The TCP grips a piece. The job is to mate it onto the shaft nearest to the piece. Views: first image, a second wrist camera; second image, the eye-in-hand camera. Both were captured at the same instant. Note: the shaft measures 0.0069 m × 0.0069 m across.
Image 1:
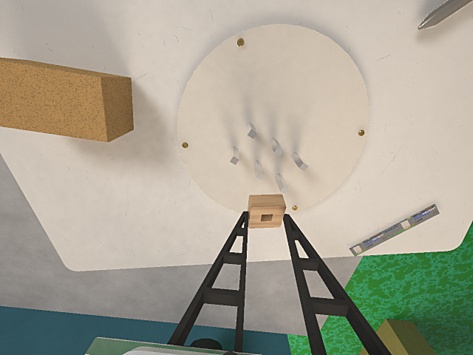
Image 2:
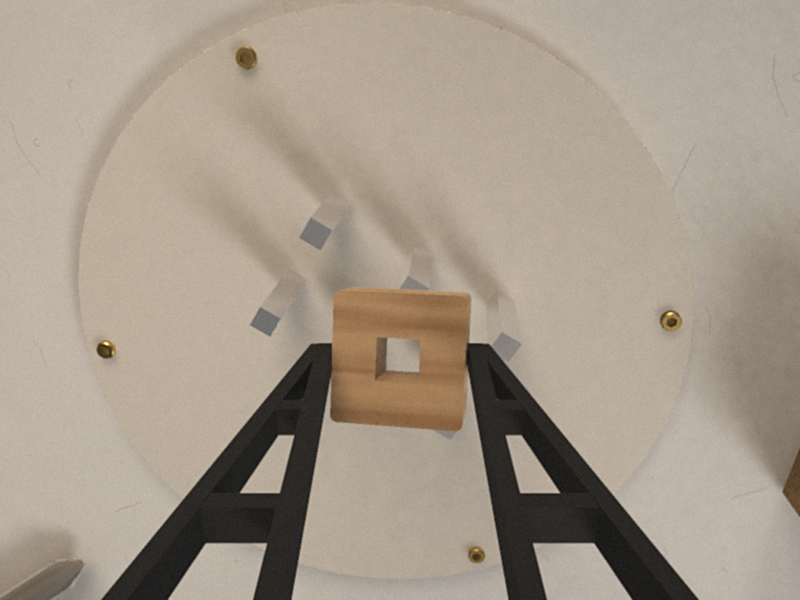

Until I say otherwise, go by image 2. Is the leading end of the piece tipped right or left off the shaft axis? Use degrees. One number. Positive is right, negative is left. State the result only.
+7

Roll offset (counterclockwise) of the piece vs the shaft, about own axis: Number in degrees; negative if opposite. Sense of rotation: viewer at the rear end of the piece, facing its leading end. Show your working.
Across its leading end, its midline runs from (346, 347) to (468, 355)
Matched to the shaft, that would run from (355, 317) to (458, 386)
So it's rolled about 31° counterclockwise
Answer: +31

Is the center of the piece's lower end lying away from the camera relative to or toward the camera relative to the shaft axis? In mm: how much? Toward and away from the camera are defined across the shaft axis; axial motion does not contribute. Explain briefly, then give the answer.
Image 2: leading end at (406, 351), shaft at (412, 291)
Image 1: leading end at (263, 205), shaft at (260, 176)
Let g be the gap along the axis, d the offset away from image 2's camera, and s the offset to the right in image 2
s ≈ 1.6 mm
In image 2 it looks 12.8 mm out along the axis: 0.35 g + 0.94 d - 0.01 s = 12.8
In image 1 it looks 24.1 mm out along the axis: 0.43 g - 0.8 d - 0.42 s = 24.1
Solving: g = 49.0 mm, d = -4.6 mm
Answer: Toward, 4.6 mm

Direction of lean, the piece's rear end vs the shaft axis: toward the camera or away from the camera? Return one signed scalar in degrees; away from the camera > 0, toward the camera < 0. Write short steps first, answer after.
Leading end at (406, 351)
10 mm back along its center line: (399, 358)
If it were straight, that would be at (402, 372)
The difference has a component of 11.9 px toward the camera
At about 4.48 px/mm, that's 11.9 / 4.48 = 2.7 mm
Its rear end leans asin(2.7 / 10) = 16° that way, so its leading end points away from the camera
Answer: -16
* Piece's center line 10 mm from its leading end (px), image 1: (266, 215)
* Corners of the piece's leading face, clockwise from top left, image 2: (348, 286), (471, 292), (466, 416), (344, 407)
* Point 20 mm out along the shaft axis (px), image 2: (406, 318)
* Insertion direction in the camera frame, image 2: [0.09, -0.35, 0.93]
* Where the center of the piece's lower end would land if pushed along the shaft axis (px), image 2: (420, 277)
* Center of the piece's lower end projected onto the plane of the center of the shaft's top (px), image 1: (257, 179)
